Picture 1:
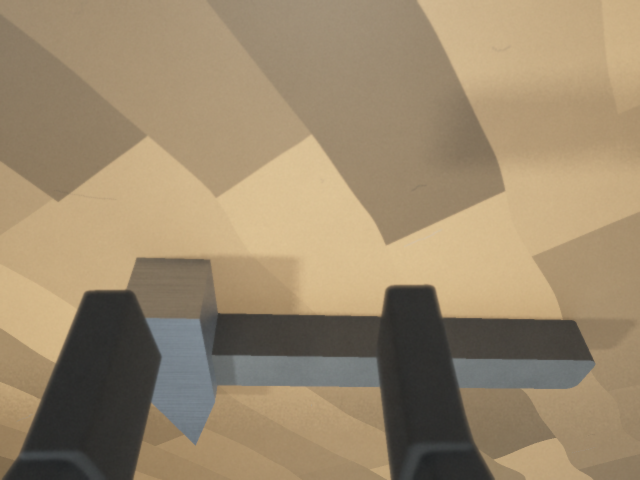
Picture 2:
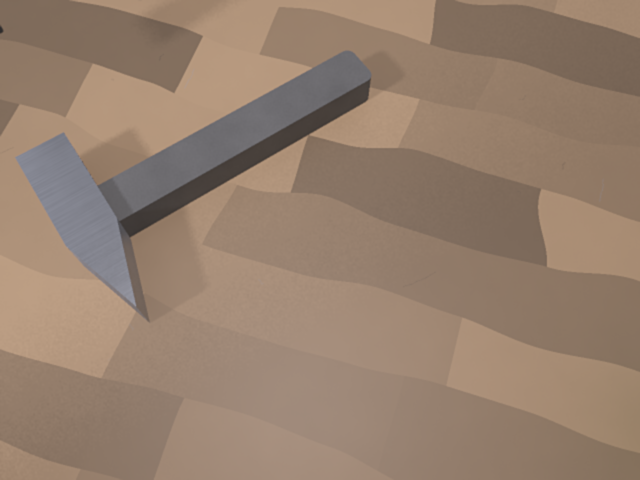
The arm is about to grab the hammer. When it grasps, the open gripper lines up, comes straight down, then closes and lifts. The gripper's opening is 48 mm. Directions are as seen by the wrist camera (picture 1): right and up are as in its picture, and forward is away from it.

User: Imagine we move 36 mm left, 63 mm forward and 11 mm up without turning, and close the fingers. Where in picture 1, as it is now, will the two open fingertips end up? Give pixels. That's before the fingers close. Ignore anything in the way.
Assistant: (108, 260) and (251, 258)

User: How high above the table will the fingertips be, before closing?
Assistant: 12 mm

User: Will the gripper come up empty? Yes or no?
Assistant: Yes

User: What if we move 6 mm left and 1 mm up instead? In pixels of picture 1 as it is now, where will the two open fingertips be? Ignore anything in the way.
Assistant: (119, 322) and (350, 318)

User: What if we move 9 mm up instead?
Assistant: (149, 283) and (380, 279)

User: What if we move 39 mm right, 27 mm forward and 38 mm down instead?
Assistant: (335, 452) and (516, 448)

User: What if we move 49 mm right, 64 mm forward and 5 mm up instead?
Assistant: (361, 277) and (501, 274)
